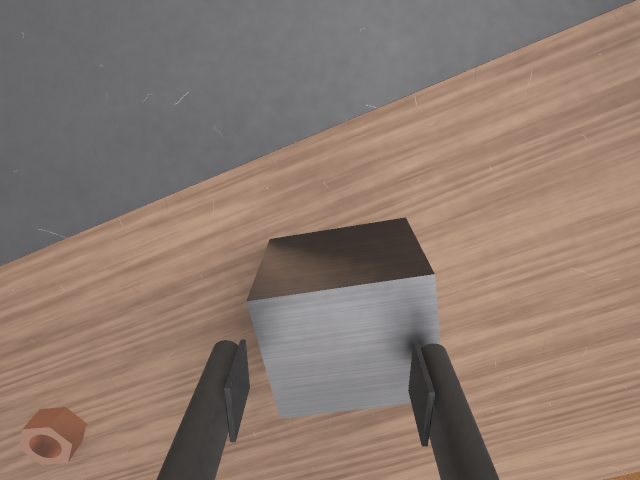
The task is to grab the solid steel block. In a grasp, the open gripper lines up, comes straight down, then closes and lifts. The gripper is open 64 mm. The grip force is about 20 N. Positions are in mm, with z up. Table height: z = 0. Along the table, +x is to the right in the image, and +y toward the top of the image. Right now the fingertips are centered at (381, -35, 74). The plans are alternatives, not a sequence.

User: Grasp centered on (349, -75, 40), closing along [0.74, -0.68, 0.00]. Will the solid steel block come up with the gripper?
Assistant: No.

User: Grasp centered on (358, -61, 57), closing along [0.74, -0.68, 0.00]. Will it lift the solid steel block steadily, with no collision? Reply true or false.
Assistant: false

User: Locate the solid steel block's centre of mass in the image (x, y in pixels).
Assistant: (347, 310)
